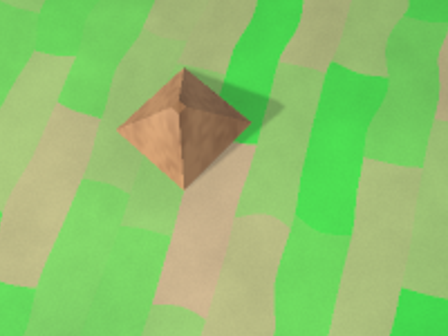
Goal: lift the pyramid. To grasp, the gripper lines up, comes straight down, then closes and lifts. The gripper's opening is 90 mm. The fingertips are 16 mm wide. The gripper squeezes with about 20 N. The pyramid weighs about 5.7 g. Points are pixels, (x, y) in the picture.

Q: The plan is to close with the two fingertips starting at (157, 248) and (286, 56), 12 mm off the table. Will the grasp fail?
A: Yes.
